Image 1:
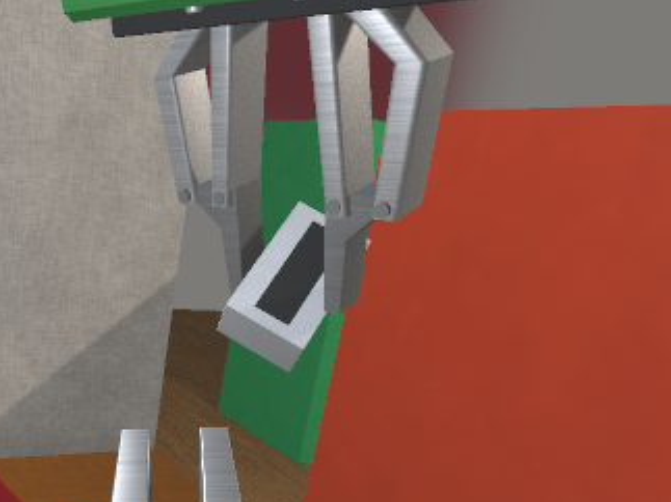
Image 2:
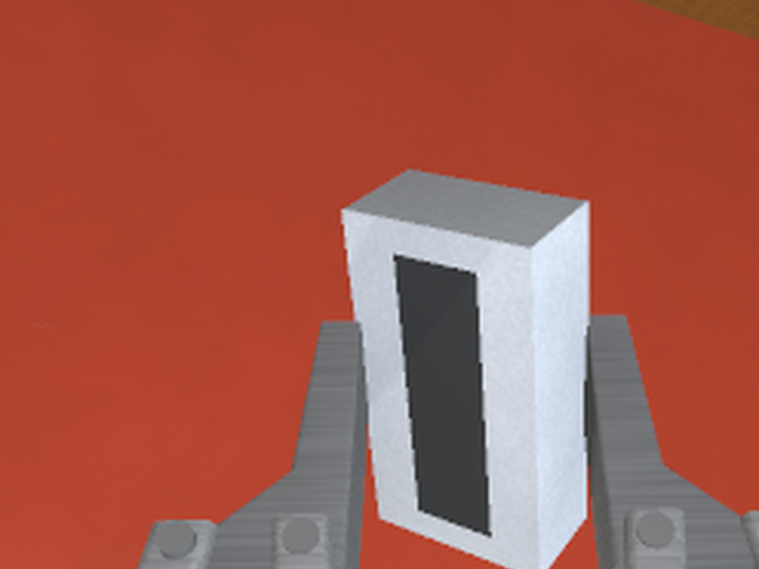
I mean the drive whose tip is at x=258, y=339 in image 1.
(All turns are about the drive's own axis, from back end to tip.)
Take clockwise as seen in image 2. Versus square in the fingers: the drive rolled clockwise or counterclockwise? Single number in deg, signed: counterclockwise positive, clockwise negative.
-32

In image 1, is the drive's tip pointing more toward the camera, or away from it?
toward

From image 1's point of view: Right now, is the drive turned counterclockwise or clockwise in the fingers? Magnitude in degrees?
32° clockwise

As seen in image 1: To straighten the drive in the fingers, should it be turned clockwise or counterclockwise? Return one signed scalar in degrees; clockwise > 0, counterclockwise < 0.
-32
